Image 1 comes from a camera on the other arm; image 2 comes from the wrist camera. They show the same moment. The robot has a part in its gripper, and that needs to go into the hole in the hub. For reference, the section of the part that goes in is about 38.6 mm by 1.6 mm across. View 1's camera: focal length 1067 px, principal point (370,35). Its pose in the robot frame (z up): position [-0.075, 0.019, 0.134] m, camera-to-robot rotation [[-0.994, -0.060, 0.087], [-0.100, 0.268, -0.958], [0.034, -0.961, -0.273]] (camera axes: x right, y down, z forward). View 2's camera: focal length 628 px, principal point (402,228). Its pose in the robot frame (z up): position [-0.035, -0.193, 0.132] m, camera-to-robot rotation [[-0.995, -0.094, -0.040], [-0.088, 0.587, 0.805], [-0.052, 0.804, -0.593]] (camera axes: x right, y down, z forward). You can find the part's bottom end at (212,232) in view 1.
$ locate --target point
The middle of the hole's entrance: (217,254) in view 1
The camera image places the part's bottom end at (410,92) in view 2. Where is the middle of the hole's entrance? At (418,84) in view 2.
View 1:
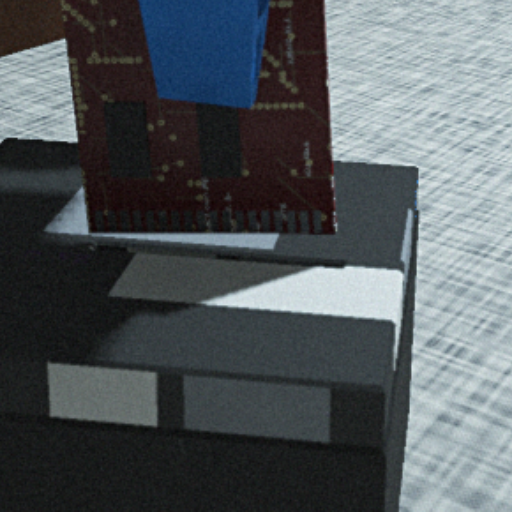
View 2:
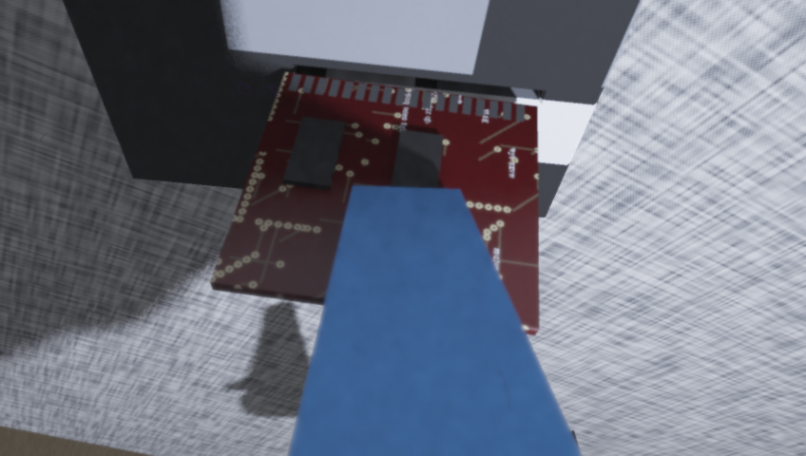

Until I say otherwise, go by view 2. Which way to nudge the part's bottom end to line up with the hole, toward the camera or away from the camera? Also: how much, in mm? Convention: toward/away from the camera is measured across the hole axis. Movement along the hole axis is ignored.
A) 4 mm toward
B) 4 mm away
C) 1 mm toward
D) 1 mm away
D
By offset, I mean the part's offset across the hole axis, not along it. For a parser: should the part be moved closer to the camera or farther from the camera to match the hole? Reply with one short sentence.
It should be moved farther from the camera.
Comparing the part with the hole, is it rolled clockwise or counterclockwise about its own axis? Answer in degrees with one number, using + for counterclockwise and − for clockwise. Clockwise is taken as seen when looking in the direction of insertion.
1
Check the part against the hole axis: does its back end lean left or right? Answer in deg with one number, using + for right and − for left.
-4
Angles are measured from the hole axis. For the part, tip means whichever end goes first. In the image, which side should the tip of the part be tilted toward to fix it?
Left
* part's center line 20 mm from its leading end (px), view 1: (201,110)
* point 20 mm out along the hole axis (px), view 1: (217,133)
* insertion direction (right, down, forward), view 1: [-0.03, 0.96, 0.27]
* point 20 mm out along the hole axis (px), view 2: (412,181)
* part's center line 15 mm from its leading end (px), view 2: (398,164)
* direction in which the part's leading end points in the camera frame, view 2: [0.12, -0.80, 0.59]
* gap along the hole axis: 3 mm
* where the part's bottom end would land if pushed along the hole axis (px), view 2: (411,78)
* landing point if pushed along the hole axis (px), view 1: (212,250)
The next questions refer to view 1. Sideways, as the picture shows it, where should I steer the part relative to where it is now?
Further right
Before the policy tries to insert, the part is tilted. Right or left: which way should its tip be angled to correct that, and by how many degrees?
Left, 4 degrees
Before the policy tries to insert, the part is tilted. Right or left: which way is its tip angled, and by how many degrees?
Right, 4 degrees
